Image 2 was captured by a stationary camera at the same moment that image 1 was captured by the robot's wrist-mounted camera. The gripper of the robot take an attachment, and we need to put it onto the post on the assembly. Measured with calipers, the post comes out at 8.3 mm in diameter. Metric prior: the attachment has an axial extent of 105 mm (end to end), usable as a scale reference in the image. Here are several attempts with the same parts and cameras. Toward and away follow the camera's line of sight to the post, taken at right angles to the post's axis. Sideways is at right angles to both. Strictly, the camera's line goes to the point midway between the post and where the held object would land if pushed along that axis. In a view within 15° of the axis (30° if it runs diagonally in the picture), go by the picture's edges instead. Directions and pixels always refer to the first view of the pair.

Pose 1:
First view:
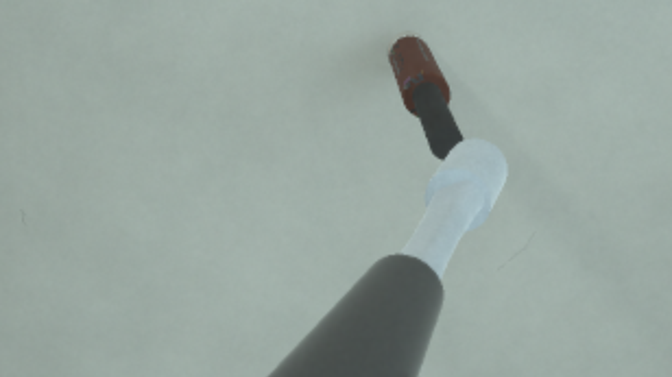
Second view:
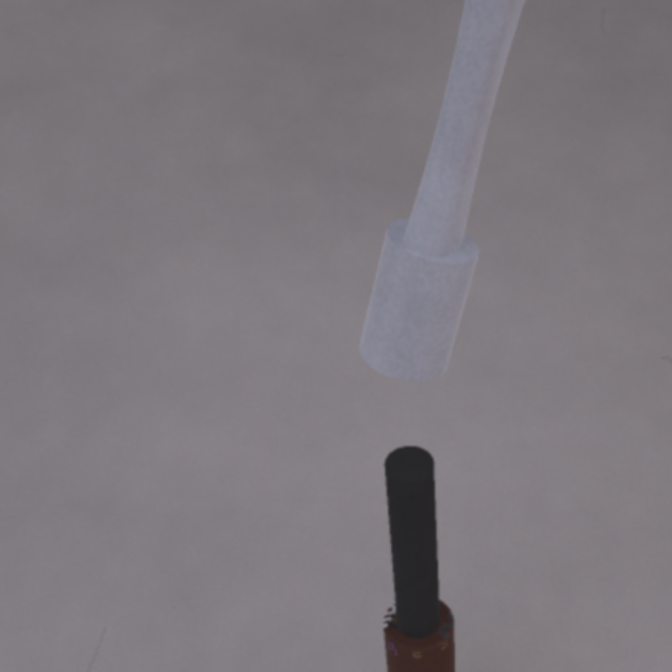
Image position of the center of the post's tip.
[447, 144]

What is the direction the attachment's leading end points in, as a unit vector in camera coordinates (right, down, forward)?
[0.29, -0.27, 0.92]

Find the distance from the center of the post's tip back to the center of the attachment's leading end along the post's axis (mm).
28

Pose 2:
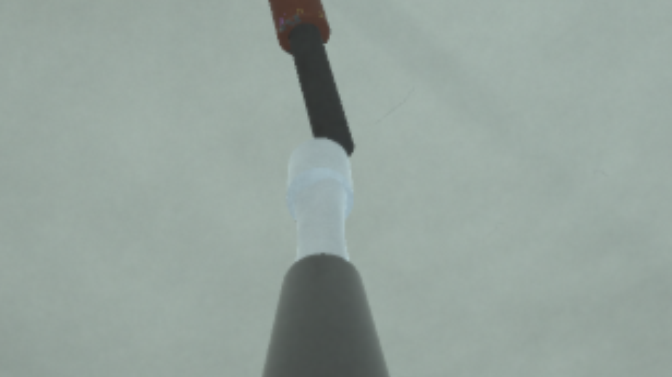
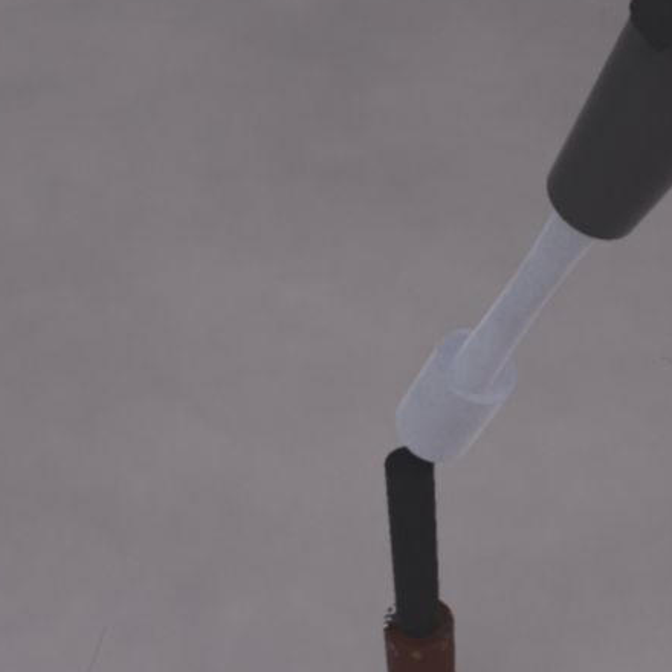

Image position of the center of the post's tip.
[335, 149]

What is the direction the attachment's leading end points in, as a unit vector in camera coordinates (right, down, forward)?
[-0.06, -0.27, 0.96]

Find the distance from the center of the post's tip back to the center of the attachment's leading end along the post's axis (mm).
6

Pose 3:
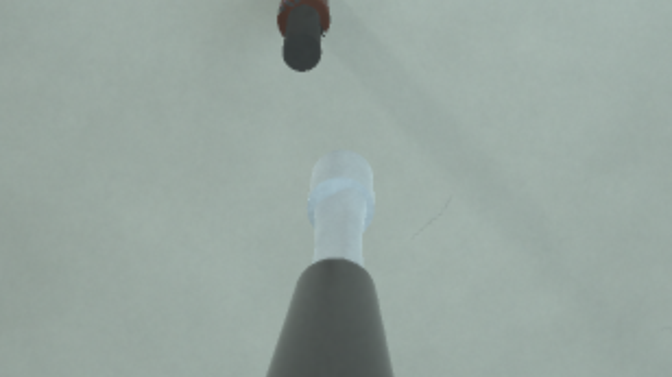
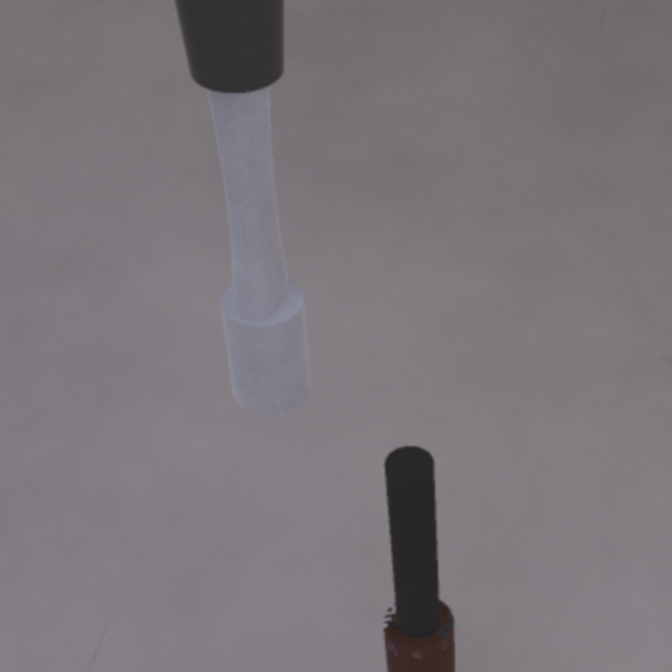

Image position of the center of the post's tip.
[301, 52]

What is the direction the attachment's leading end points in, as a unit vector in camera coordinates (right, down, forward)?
[-0.01, -0.24, 0.97]

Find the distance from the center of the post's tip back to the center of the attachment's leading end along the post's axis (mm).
2

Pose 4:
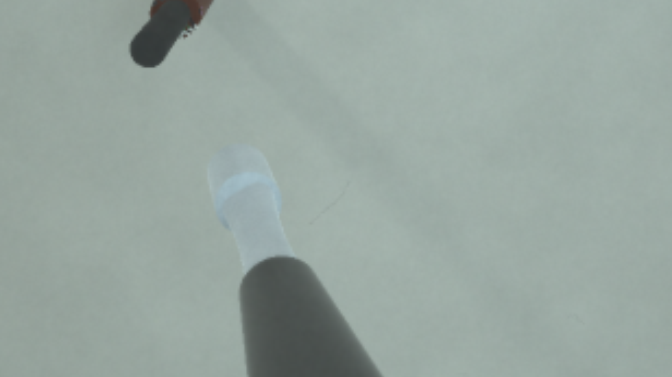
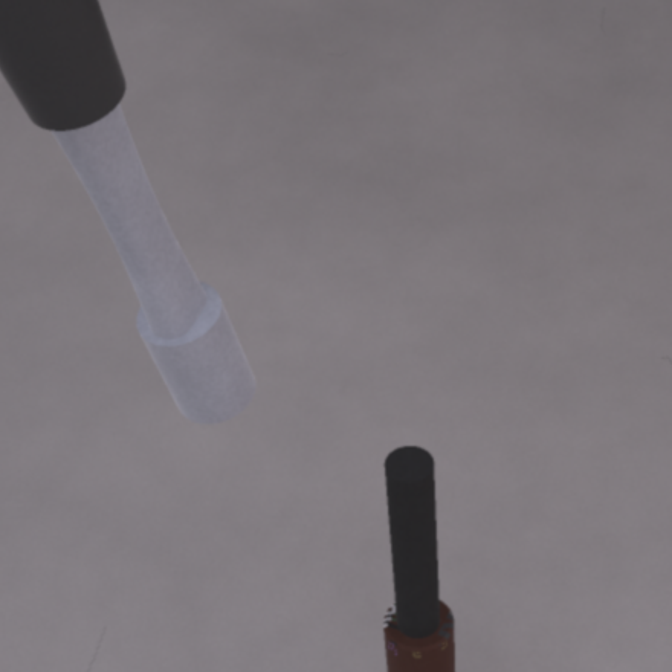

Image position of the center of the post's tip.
[148, 49]

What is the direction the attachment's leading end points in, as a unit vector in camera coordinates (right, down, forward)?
[-0.23, -0.26, 0.94]

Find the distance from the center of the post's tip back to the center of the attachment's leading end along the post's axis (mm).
10
